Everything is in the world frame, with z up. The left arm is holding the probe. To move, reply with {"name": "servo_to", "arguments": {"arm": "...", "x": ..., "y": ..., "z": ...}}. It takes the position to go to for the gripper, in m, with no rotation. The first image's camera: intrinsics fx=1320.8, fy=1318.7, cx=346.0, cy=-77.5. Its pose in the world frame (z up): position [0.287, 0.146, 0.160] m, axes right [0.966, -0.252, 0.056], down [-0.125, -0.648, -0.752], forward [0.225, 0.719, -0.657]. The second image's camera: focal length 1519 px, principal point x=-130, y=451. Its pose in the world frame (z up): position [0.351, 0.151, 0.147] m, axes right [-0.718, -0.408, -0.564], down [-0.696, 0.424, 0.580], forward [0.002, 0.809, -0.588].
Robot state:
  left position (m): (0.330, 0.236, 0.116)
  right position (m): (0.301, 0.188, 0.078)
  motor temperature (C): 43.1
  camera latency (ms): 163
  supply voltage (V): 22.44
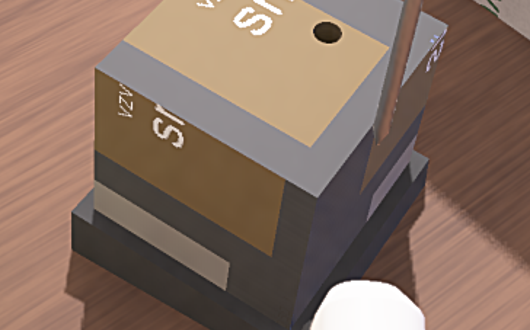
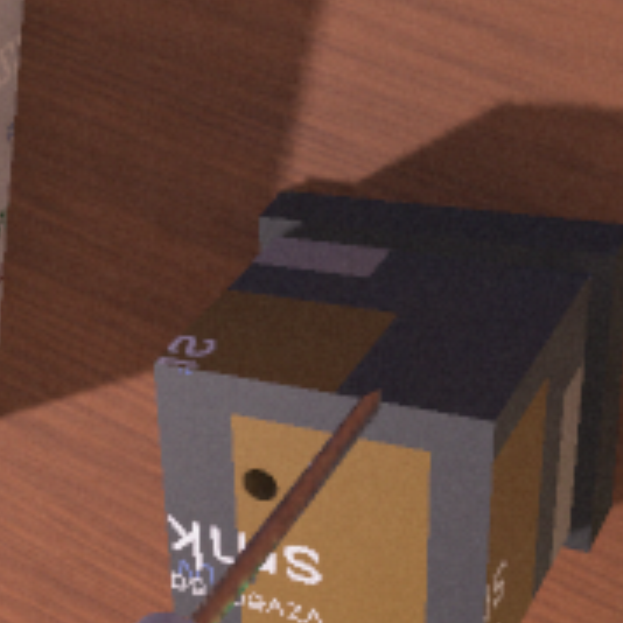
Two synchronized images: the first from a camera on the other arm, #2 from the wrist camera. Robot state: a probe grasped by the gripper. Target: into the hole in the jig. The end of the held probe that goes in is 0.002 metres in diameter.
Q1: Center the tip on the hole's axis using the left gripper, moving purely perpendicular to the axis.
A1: {"name": "servo_to", "arguments": {"arm": "left", "x": 0.329, "y": 0.255, "z": 0.117}}
